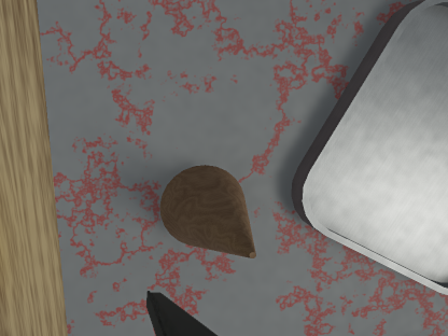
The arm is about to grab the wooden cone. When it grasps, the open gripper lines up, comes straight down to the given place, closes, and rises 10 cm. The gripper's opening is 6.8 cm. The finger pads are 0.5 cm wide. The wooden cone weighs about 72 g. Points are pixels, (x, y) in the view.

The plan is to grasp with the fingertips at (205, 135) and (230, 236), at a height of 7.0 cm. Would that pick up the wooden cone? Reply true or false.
false
